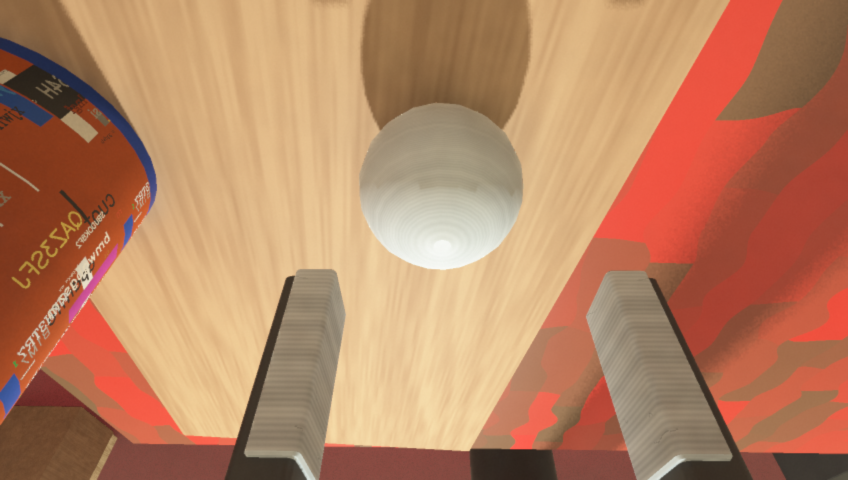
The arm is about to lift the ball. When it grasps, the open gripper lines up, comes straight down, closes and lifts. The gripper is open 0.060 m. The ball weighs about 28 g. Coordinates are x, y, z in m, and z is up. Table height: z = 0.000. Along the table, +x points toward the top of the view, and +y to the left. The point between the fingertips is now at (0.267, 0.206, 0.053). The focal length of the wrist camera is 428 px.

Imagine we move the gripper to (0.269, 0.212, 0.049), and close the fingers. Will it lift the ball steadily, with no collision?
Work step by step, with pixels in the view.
Open fingertips: (316, 272) and (566, 273)
Their height above the table: 0.049 m
Way in: clear.
Between the pads: nothing. They close 0.004 m short of it.
Answer: No.

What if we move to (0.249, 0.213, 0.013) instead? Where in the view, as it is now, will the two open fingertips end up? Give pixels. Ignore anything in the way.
(344, 231) and (524, 232)

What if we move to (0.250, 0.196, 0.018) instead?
(393, 240) and (579, 241)

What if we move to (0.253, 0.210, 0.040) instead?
(341, 287) and (554, 288)

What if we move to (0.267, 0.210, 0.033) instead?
(335, 234) and (557, 236)
